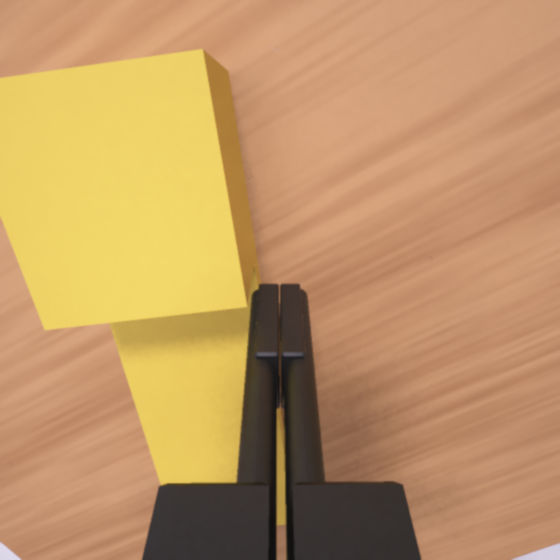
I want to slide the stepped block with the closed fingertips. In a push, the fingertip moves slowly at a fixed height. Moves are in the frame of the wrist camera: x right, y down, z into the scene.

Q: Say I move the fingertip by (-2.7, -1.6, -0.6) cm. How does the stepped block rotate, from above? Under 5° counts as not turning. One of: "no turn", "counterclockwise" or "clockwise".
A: counterclockwise
